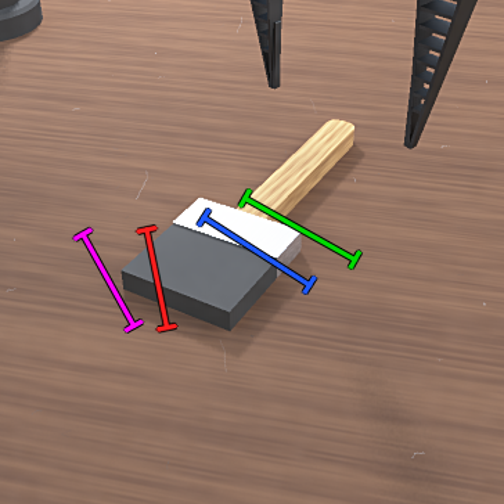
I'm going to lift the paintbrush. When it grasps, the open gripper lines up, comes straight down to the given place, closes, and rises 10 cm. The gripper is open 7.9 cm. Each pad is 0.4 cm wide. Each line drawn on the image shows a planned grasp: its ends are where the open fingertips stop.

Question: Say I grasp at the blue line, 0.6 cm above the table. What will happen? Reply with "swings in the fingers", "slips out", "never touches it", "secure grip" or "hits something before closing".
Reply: hits something before closing
